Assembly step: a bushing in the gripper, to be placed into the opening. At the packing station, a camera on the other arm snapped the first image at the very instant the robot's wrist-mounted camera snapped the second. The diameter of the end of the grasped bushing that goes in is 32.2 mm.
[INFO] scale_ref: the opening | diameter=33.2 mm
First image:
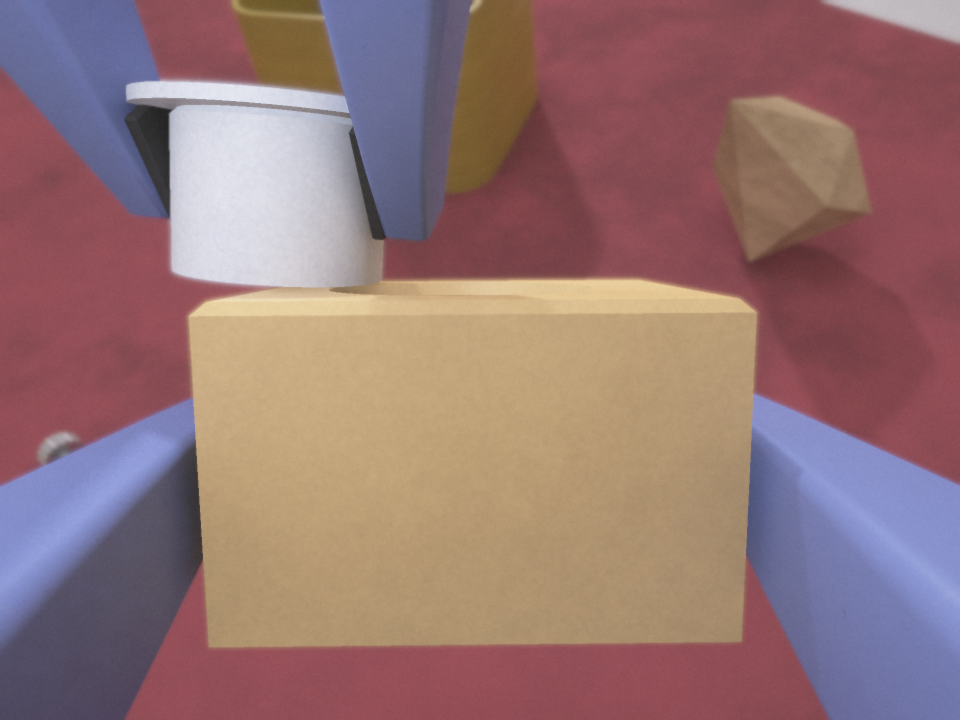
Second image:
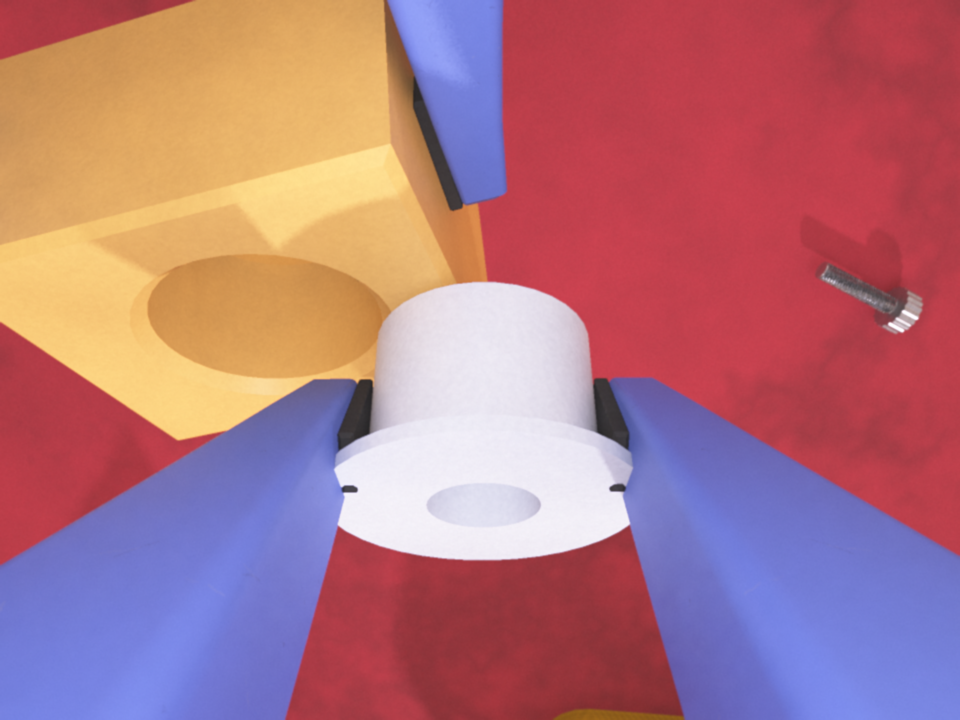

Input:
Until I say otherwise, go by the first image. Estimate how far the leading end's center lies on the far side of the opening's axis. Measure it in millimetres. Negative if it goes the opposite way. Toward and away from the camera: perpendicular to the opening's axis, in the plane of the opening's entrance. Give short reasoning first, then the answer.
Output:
The first image: leading end at (280, 273), opening at (461, 287)
The second image: leading end at (482, 348), opening at (268, 334)
Let g be the gap along the axis, d the offset away from the first image's camera, and s the offset to the right in the first image
s ≈ -26.8 mm
In the first image it looks 2.5 mm out along the axis: 1.0 g + 0.05 d + 0.01 s = 2.5
In the second image it looks 31.7 mm across the axis (right is positive): 0.6 d - 0.8 s = 31.7
Solving: g = 1.9 mm, d = 17.1 mm
So: +17.1

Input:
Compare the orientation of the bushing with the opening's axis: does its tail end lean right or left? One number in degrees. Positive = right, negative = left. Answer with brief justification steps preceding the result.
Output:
Leading end at (280, 273)
20 mm back along its center line: (282, 143)
If it were straight, that would be at (274, 143)
The difference has a component of 9.0 px right
At about 6.65 px/mm, that's 9.0 / 6.65 = 1.4 mm
Its tail end leans asin(1.4 / 20) = 4° that way, so its leading end points left
So: +4

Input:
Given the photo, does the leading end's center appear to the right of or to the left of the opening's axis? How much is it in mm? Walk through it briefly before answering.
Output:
Leading end at (280, 273), opening at (461, 287)
Gap along the axis ≈ 1.8 mm
Pushed straight in, it lands at (280, 284)
Its miss has a component of 179.5 px left
Scale that way ≈ 6.69 px/mm
Offset = 179.5 / 6.69 = 26.8 mm
So: Left, 26.8 mm

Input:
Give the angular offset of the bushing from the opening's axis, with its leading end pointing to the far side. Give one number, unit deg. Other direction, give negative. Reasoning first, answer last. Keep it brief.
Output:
Leading end at (280, 273)
20 mm back along its center line: (282, 143)
If it were straight, that would be at (274, 143)
The difference has a component of 1.8 px to the near side
At about 1.14 px/mm, that's 1.8 / 1.14 = 1.6 mm
Its tail end leans asin(1.6 / 20) = 5° that way, so its leading end points to the far side
So: +5

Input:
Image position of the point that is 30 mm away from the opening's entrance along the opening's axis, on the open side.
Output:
(459, 68)

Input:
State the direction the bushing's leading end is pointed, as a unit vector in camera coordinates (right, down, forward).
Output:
[-0.07, 0.97, 0.21]

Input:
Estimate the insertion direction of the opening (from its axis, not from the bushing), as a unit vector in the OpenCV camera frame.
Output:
[0.01, 0.99, 0.14]

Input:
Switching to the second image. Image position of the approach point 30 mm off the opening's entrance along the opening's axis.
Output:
(257, 534)

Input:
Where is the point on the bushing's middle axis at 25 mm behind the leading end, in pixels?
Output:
(483, 502)

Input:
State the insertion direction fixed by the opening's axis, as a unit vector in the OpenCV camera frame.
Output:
[-0.09, -0.86, 0.51]

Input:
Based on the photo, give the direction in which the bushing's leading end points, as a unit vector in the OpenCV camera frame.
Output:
[0.00, -0.84, 0.55]

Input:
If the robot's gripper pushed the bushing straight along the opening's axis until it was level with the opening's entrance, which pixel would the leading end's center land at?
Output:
(481, 338)
